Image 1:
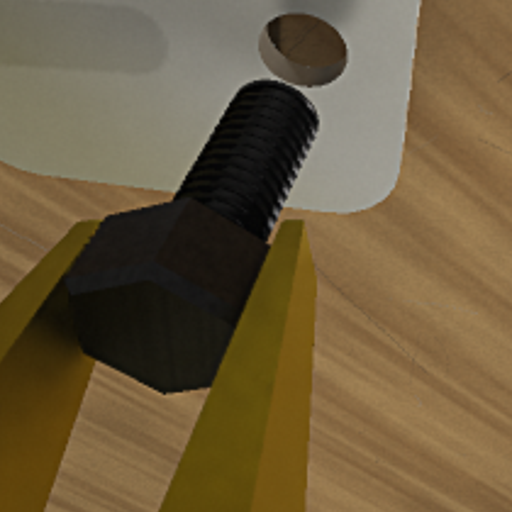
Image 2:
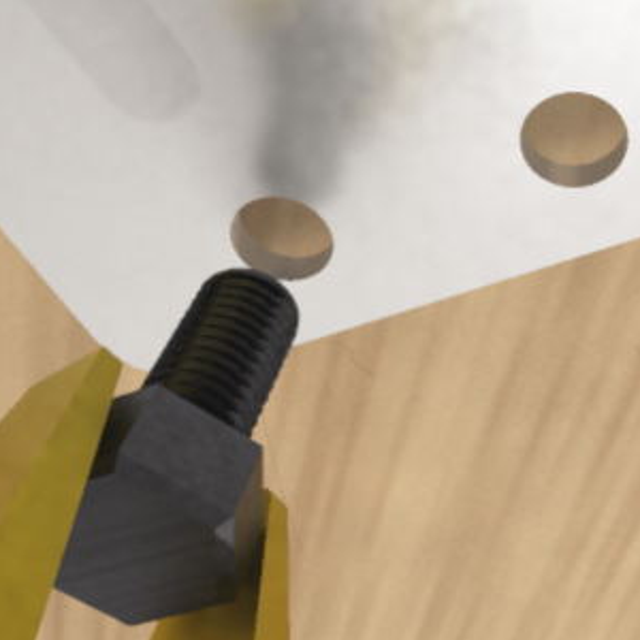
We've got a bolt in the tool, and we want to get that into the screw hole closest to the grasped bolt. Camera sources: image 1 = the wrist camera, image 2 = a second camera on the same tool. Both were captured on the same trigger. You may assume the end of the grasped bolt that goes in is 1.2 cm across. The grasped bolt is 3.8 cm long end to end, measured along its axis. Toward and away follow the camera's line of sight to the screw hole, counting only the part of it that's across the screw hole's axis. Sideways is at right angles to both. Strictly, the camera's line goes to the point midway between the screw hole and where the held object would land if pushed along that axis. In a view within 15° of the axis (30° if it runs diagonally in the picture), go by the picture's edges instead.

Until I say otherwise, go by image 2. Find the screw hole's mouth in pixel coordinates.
(282, 240)

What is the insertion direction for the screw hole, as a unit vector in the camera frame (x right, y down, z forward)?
[0.00, -0.63, 0.77]

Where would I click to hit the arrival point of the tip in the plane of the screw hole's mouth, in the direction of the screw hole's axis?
(276, 237)

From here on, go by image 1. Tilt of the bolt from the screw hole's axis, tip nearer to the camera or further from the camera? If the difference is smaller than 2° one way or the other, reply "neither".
Nearer

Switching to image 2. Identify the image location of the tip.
(250, 309)

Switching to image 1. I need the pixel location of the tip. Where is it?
(276, 113)

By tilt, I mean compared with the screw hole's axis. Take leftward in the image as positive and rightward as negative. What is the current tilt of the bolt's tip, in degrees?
-5°

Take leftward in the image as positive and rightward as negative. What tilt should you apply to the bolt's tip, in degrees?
5°

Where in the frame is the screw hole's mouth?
(303, 51)

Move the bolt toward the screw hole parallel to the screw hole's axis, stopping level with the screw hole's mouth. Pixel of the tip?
(298, 53)

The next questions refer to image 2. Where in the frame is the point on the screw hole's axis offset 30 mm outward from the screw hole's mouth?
(224, 405)

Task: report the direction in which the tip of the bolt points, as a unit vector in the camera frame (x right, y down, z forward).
[0.05, -0.56, 0.82]

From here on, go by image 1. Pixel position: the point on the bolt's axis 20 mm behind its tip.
(222, 216)

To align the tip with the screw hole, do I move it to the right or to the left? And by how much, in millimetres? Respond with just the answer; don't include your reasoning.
0.5 mm right

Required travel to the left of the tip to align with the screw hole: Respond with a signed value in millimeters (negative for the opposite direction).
-0.5

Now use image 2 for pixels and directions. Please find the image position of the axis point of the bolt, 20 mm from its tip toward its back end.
(192, 419)

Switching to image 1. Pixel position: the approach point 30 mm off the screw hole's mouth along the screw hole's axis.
(253, 190)

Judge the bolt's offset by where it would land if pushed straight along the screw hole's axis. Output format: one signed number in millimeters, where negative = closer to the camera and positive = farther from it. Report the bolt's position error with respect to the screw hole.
0.6

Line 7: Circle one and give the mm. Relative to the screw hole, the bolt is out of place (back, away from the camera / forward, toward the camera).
Back, away from the camera, 0.6 mm

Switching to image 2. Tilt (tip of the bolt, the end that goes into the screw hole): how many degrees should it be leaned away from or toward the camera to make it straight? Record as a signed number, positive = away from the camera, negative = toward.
-3°

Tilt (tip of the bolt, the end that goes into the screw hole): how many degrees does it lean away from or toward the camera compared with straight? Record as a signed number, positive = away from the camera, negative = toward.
3°
